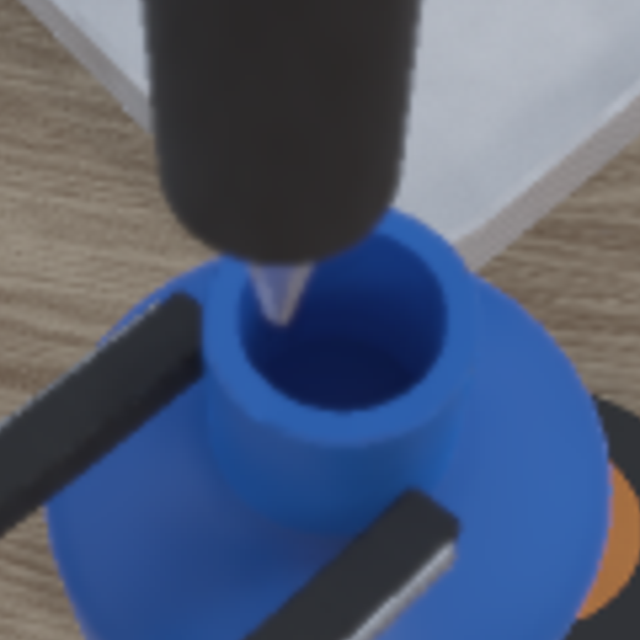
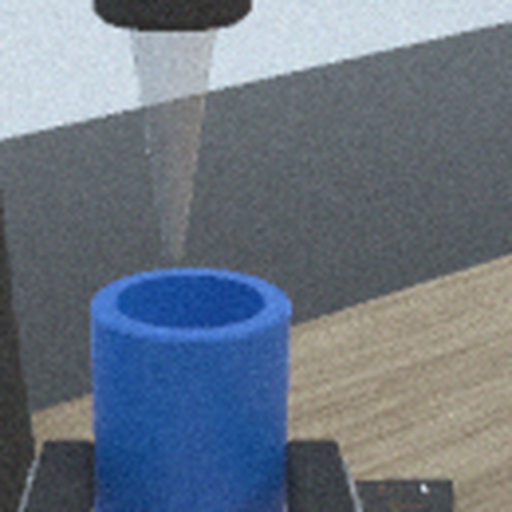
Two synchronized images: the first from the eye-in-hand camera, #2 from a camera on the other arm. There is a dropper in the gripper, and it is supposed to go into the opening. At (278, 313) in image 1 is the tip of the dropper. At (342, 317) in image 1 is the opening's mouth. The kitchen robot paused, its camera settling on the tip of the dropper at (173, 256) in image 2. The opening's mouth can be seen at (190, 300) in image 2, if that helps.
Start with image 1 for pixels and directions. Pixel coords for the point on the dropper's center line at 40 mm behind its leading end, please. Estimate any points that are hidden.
(281, 23)
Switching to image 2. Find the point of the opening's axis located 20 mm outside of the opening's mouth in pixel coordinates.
(190, 110)
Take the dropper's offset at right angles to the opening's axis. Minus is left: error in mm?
-2 mm
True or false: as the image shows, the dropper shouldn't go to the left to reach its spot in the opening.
True
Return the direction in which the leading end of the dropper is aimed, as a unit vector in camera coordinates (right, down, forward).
[0.00, 0.94, 0.34]
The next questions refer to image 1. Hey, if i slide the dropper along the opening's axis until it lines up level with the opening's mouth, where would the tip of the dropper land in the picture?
(278, 347)
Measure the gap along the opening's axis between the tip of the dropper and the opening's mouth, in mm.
7 mm
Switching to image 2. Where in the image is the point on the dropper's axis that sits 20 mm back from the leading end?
(172, 53)
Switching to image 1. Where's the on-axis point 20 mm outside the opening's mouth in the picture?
(351, 201)
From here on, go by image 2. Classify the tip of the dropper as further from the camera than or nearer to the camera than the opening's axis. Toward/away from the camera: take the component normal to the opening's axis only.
nearer
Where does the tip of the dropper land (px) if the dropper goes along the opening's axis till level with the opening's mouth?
(173, 318)
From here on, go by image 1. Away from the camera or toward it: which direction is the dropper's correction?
Away from the camera.
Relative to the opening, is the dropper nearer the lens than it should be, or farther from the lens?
Nearer
